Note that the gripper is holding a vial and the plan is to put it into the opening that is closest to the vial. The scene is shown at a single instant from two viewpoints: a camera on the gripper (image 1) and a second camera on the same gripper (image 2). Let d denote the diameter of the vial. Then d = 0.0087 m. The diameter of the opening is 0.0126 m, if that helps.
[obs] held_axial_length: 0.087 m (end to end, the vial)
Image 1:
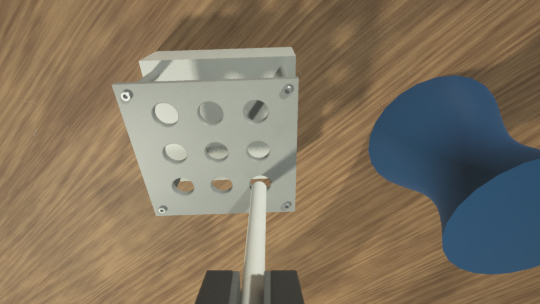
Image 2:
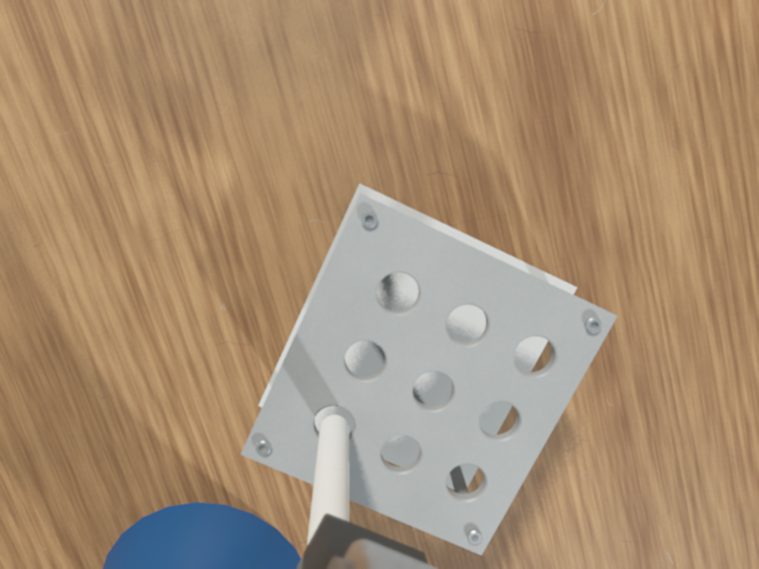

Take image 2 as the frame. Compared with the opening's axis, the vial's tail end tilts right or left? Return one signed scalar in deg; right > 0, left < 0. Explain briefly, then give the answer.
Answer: Tip at (334, 426)
30 mm back along its center line: (331, 483)
If it were straight, that would be at (325, 482)
The difference has a component of 6.6 px right
At about 4.05 px/mm, that's 6.6 / 4.05 = 1.6 mm
Its tail end leans asin(1.6 / 30) = 3° that way, so its tip points left
So: 3
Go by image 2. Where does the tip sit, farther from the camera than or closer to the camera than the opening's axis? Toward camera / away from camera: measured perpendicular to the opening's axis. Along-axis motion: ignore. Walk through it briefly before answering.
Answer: Image 2: tip at (334, 426), opening at (333, 425)
Image 1: tip at (259, 186), opening at (260, 184)
Let g be the gap along the axis, d the offset away from image 2's camera, and s the offset to the right in image 2
s ≈ 0.3 mm
In image 2 it looks 0.3 mm out along the axis: 0.44 g + 0.9 d = 0.3
In image 1 it looks 1.3 mm out along the axis: 0.62 g - 0.26 d - 0.75 s = 1.3
Solving: g = 2.2 mm, d = -0.7 mm
So: Closer
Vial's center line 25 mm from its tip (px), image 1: (257, 215)
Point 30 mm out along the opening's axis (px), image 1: (259, 221)
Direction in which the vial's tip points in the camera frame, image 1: [0.00, -0.47, 0.88]
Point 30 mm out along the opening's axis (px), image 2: (324, 480)
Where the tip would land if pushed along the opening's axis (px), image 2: (335, 423)
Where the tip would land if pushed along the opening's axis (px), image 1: (259, 184)
